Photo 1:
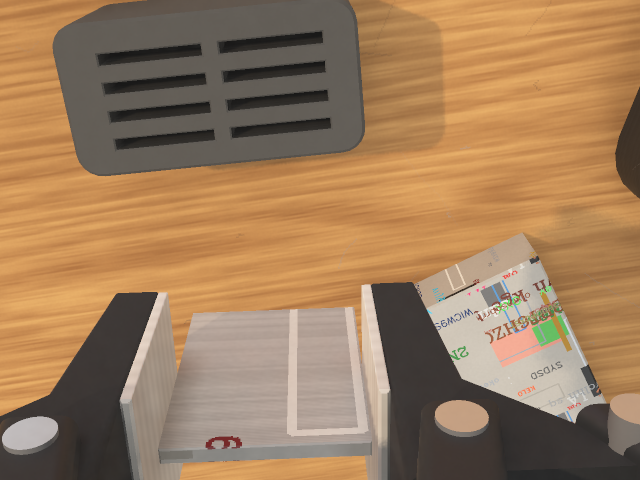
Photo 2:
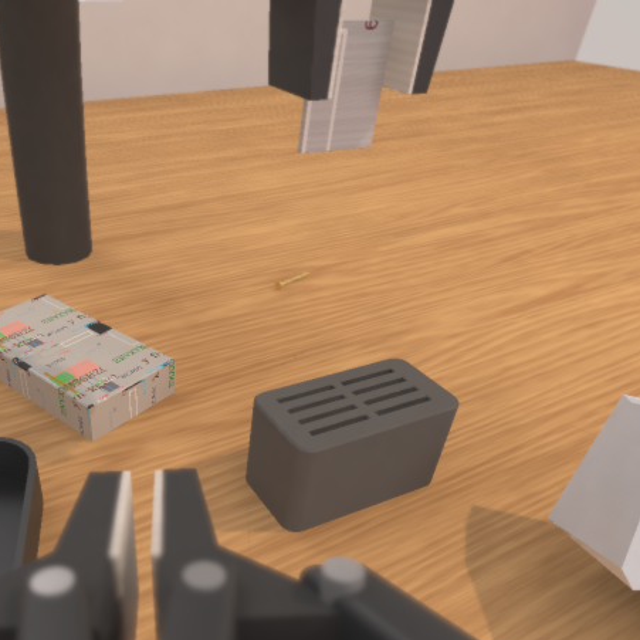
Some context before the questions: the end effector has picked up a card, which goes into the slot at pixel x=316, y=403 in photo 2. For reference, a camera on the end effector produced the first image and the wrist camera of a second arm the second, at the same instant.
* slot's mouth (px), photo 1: [277, 100]
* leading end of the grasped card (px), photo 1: [274, 315]
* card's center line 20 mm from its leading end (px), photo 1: [269, 392]
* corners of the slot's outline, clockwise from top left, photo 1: [226, 100], [327, 90], [328, 101], [228, 111]
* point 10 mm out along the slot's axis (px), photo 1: [276, 110]
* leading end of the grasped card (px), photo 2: [334, 149]
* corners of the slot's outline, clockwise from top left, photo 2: [286, 409], [341, 393], [346, 397], [290, 413]
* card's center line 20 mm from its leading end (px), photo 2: [346, 72]
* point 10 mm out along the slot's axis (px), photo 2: [320, 380]
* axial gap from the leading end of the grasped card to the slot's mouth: 85 mm
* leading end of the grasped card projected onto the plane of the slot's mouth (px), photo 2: [297, 385]
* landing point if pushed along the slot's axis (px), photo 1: [284, 151]
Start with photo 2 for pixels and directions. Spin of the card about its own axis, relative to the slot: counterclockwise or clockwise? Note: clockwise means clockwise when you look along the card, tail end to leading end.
clockwise
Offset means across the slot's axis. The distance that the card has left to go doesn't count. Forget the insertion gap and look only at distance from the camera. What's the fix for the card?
Move it toward the camera.
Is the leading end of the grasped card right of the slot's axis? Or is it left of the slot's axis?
left
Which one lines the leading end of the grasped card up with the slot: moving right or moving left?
right
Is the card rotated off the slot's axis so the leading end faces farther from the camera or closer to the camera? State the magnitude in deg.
0.0 degrees
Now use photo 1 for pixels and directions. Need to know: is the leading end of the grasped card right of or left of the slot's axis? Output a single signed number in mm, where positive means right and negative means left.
+3
